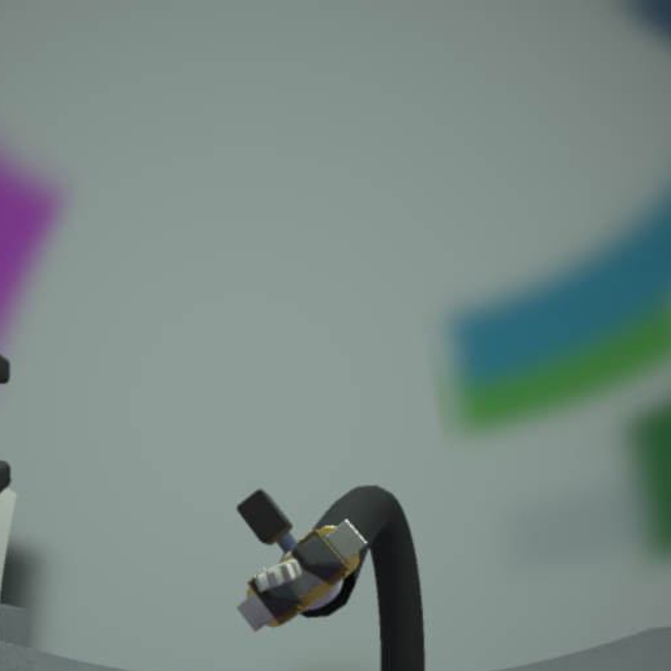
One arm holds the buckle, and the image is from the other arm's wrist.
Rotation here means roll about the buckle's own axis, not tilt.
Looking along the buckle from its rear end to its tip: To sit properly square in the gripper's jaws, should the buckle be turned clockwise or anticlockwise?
clockwise
